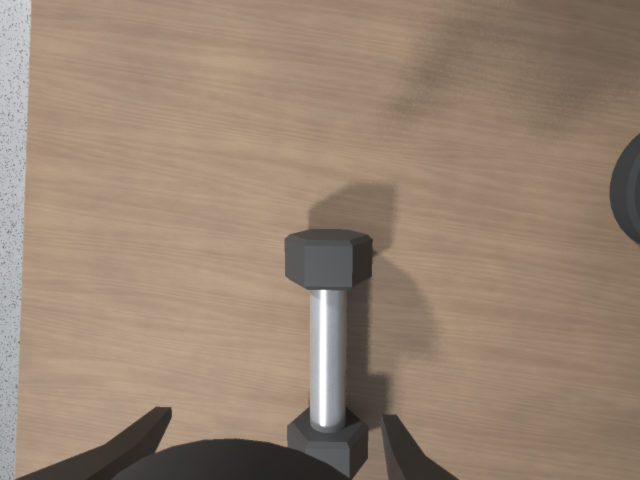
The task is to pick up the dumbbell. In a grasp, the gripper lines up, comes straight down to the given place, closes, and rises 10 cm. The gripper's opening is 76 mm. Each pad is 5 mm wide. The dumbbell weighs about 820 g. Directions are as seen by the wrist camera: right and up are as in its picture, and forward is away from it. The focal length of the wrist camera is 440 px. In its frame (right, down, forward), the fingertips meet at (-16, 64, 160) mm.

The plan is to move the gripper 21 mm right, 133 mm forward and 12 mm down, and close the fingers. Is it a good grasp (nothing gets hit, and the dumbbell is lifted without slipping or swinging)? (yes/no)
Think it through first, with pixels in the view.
Open fingertips: (271, 352) and (385, 355)
Their height above the table: 24 mm
Way in: clear.
The fingers overlap it by 12 mm from their tips.
Width at the pads: 23 mm
Once gripped, the pads press on it head-on.
Weight: about 820 g
Center of mass: (328, 353), 1 mm horizontally from the middle of where it's gripped
The pads can hold that.
Answer: yes

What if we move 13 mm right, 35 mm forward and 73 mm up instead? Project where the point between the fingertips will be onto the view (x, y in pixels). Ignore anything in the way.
(313, 219)

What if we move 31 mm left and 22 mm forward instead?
(205, 394)

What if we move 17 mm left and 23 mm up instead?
(228, 352)

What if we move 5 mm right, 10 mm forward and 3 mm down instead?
(291, 413)

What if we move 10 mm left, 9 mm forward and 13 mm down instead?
(252, 439)

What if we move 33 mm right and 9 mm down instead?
(366, 440)

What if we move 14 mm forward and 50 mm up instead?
(279, 274)

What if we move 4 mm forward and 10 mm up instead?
(276, 384)
